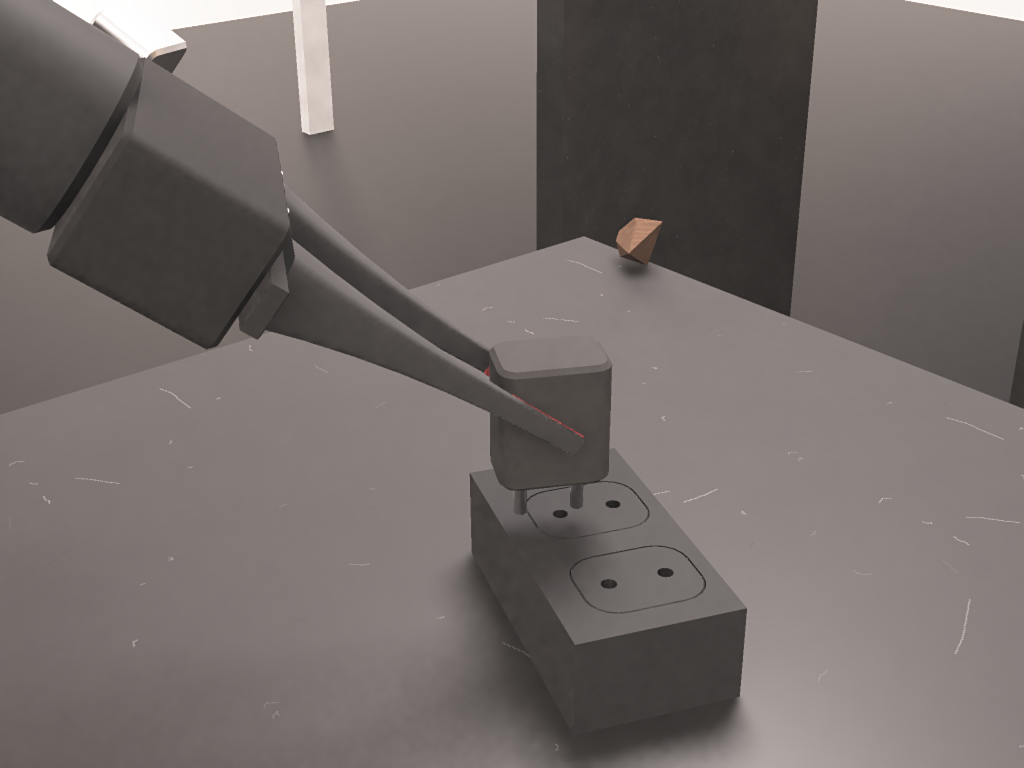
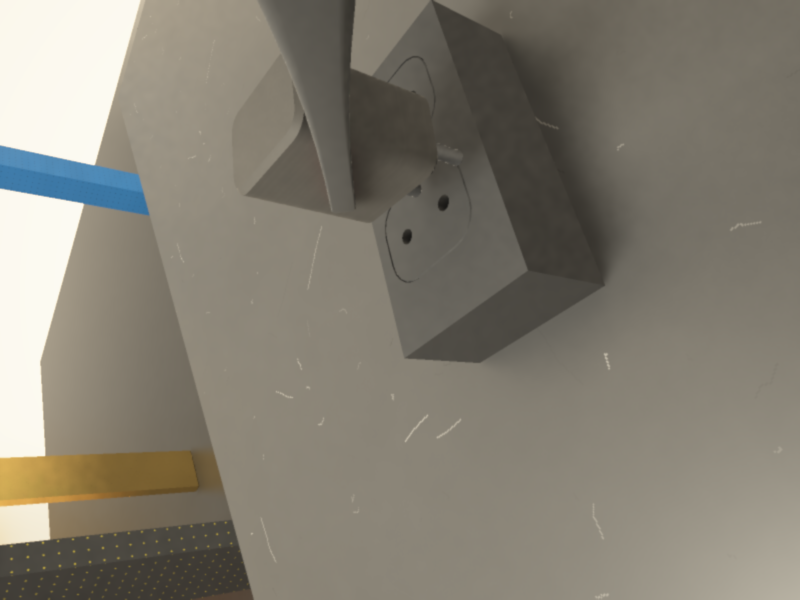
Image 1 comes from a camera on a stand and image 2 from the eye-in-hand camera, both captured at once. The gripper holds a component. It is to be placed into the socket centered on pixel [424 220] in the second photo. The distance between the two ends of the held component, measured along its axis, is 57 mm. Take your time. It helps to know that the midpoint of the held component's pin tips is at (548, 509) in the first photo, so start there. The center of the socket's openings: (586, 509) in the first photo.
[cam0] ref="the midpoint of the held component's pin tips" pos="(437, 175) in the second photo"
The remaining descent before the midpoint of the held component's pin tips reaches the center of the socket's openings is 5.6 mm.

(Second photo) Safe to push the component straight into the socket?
Not yet. Twist the component 7° counterclockwise, as seen from its rear end. Shift the component 0.014 m toward the bottom of the picture and 0.008 m to the far side. Then guide it straight in.
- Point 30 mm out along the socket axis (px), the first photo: (588, 430)
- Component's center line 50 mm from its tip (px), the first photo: (549, 373)
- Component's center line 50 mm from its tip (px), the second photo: (286, 129)
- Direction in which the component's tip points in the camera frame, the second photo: [0.80, 0.12, 0.59]
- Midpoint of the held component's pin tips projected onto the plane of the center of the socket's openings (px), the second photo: (451, 179)
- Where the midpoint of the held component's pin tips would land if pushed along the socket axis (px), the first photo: (548, 523)
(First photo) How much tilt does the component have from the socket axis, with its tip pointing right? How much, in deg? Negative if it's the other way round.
0
